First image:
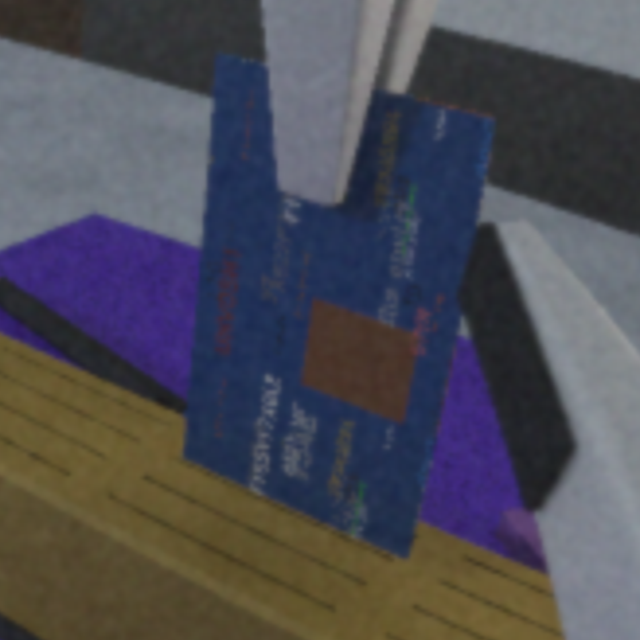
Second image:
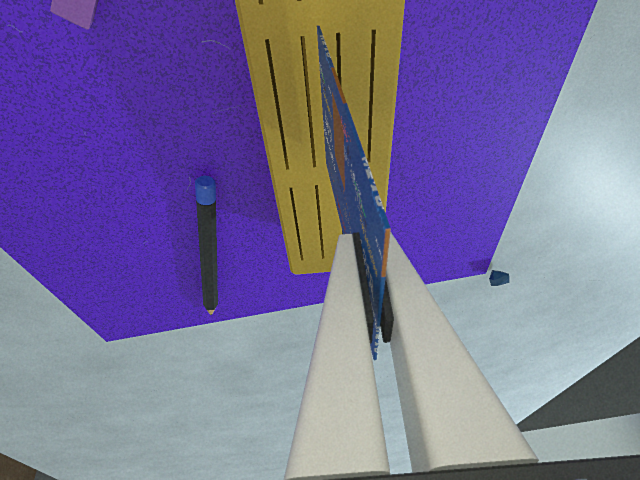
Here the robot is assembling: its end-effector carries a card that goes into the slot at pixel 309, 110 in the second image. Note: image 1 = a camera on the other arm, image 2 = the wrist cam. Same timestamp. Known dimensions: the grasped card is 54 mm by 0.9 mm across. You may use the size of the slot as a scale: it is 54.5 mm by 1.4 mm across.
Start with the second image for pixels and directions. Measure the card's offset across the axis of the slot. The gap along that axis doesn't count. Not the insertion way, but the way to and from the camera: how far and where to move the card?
4.8 mm farther from the camera
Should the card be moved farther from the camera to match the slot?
Yes
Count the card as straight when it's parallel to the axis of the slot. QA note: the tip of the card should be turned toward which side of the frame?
Right
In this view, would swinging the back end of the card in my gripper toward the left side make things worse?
No
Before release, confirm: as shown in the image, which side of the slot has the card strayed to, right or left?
Right
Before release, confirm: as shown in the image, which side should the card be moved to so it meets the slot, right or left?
Left
